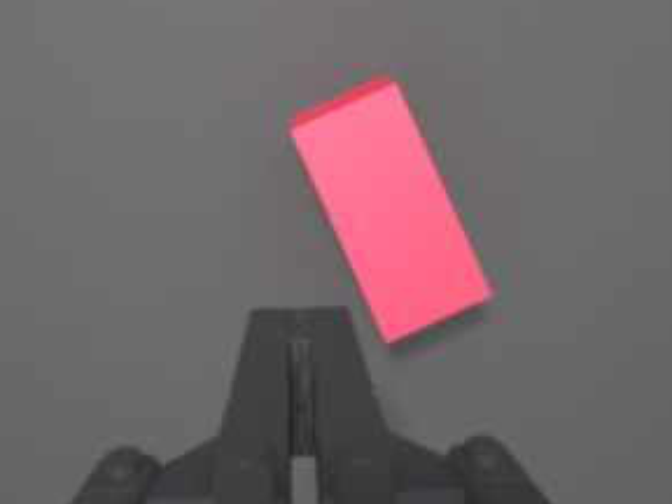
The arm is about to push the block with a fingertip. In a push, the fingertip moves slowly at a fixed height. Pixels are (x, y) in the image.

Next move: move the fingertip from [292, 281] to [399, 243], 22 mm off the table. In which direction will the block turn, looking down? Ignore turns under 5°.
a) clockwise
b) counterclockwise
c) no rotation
b
